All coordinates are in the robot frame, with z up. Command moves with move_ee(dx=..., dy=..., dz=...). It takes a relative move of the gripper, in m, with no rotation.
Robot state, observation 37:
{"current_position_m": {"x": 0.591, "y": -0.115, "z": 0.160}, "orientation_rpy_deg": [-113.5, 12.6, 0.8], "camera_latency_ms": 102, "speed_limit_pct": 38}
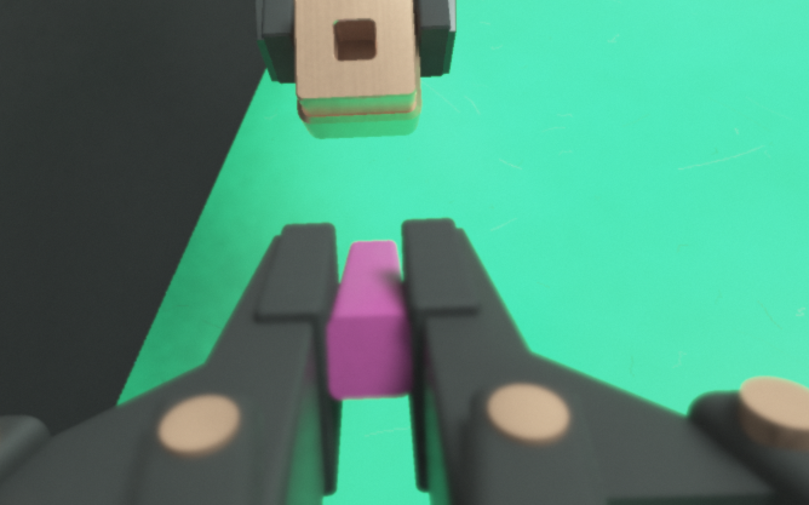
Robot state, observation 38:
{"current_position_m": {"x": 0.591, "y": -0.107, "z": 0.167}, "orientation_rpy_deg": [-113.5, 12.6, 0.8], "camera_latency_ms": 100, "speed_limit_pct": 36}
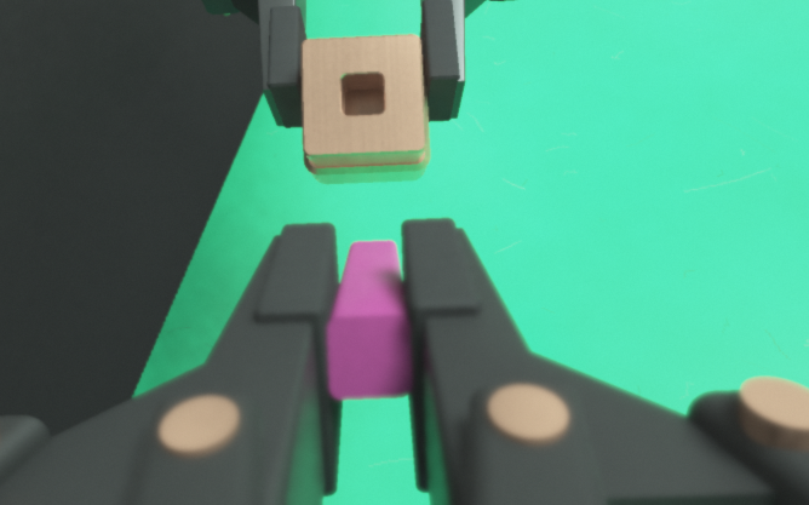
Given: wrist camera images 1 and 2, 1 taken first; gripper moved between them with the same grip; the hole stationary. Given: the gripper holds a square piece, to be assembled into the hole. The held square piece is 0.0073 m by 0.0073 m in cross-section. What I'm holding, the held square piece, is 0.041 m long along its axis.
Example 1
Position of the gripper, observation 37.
{"x": 0.591, "y": -0.115, "z": 0.160}

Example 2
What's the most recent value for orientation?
[-113.5, 12.6, 0.8]
